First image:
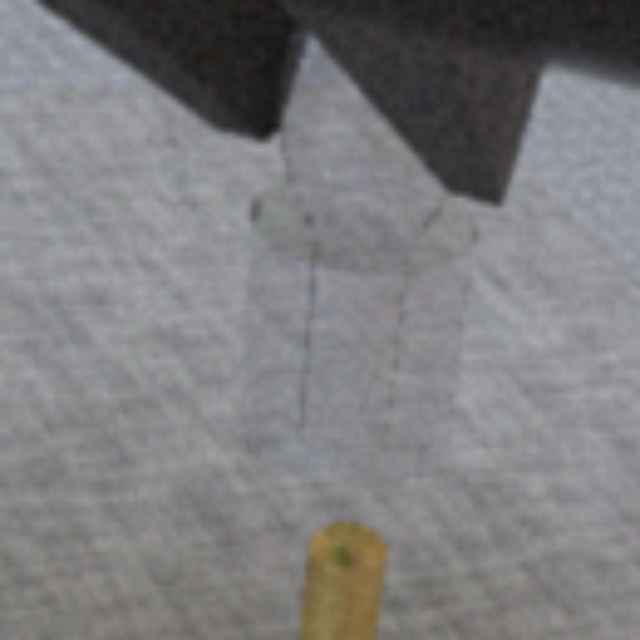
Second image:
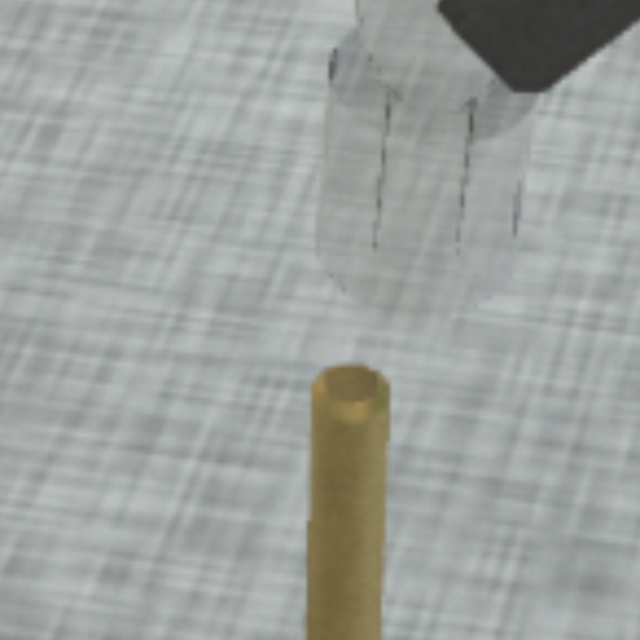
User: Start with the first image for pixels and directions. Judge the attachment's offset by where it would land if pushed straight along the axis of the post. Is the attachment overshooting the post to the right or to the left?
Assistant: left

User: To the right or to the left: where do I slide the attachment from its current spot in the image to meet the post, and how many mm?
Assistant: To the right, 1.7 mm

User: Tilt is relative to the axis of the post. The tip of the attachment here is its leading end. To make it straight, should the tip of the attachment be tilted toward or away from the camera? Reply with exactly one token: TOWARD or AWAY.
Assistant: TOWARD

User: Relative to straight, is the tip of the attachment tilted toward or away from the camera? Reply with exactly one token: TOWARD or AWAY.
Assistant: AWAY

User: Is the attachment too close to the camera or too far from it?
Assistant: Too close

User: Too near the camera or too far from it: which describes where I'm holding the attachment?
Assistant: Too near the camera.

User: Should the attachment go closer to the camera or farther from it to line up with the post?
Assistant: Farther
